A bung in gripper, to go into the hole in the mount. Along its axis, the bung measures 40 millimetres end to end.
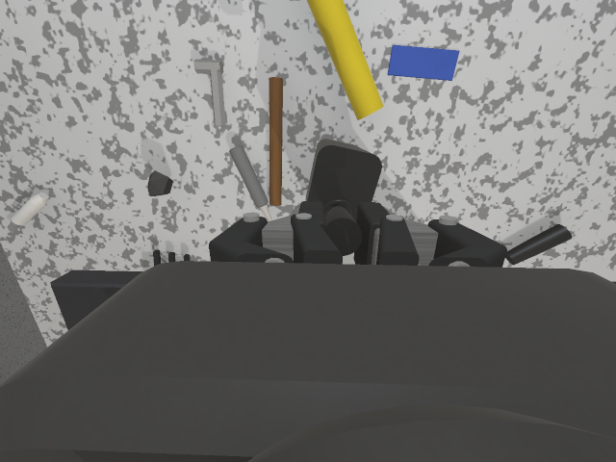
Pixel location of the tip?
(338, 217)
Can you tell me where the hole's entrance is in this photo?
(338, 216)
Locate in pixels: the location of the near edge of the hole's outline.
(335, 203)
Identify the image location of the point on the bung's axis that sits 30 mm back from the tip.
(340, 230)
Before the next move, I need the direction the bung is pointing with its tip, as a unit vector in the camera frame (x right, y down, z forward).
[0.08, -0.22, 0.97]
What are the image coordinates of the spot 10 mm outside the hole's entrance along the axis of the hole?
(340, 223)
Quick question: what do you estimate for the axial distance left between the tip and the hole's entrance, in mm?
1 mm
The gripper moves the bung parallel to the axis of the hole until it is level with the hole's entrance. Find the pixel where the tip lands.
(337, 216)
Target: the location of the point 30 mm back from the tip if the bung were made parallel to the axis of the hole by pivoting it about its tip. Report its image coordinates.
(344, 243)
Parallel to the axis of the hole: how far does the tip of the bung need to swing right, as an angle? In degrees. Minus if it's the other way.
0
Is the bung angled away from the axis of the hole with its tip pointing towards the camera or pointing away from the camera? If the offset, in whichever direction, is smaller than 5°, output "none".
away
